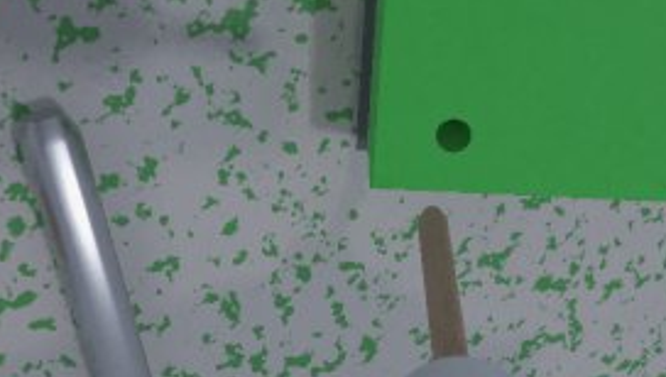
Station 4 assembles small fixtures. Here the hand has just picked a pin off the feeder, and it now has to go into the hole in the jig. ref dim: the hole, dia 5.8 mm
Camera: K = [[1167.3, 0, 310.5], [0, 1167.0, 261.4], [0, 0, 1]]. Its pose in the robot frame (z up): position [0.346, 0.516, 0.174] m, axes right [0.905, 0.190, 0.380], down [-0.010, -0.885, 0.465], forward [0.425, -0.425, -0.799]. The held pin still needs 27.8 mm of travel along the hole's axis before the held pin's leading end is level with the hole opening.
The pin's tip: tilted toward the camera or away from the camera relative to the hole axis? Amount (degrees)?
toward, 4°

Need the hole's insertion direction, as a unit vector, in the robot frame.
[0.40, 0.07, -0.92]

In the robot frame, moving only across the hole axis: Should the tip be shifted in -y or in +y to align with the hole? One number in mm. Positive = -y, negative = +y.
-1.0

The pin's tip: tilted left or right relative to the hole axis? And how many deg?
right, 1°

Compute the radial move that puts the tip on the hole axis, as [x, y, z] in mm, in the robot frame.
[4.8, 1.0, 2.2]
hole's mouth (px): (453, 135)
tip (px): (431, 214)
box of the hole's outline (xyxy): [435, 119, 471, 152]
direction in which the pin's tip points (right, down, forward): [0.02, -0.54, 0.84]
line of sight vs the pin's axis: 31°
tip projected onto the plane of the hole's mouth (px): (419, 135)
